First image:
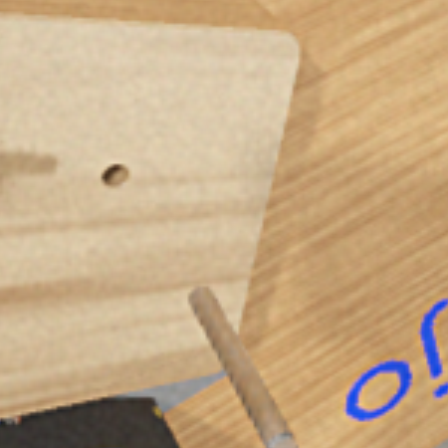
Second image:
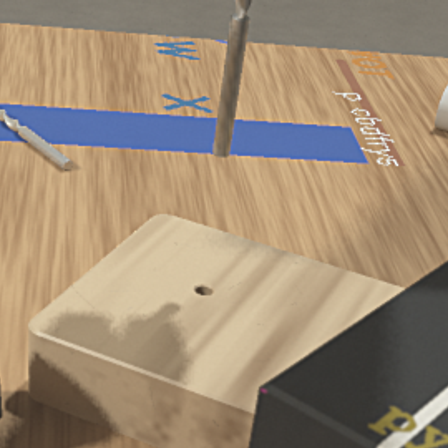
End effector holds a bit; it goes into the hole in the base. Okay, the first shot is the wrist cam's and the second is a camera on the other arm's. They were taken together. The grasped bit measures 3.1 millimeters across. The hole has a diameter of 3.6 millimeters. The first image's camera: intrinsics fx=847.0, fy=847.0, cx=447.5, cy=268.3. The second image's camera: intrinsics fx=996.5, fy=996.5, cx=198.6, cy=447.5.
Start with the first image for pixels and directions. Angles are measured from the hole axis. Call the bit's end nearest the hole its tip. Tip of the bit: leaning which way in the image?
Right
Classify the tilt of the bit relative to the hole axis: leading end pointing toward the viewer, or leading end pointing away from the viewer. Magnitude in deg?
0 deg
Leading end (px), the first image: (199, 294)
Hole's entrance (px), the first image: (116, 176)
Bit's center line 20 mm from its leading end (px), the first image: (265, 415)
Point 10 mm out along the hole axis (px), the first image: (141, 217)
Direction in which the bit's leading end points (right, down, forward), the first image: [-0.52, -0.62, 0.59]
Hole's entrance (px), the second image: (204, 289)
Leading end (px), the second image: (220, 154)
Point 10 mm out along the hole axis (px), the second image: (209, 243)
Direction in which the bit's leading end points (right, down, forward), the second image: [-0.12, 0.73, 0.68]
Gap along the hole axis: 27.3 mm
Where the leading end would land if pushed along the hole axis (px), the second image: (204, 287)
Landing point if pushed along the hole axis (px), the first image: (121, 174)
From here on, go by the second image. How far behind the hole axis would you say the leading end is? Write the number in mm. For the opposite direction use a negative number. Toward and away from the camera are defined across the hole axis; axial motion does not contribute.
0.8
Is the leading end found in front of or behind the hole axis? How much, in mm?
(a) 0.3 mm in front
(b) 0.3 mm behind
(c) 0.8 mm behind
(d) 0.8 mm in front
c
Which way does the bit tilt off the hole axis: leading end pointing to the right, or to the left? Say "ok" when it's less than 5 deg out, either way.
ok
